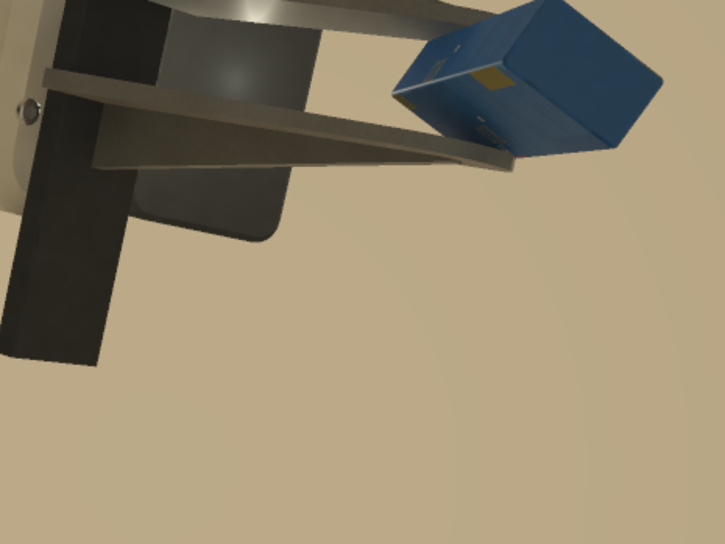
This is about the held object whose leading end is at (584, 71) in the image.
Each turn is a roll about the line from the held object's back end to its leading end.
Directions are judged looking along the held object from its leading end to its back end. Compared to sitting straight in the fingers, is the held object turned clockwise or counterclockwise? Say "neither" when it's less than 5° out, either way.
Clockwise

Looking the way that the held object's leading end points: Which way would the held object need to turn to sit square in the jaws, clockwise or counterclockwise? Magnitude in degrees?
Clockwise, 24°
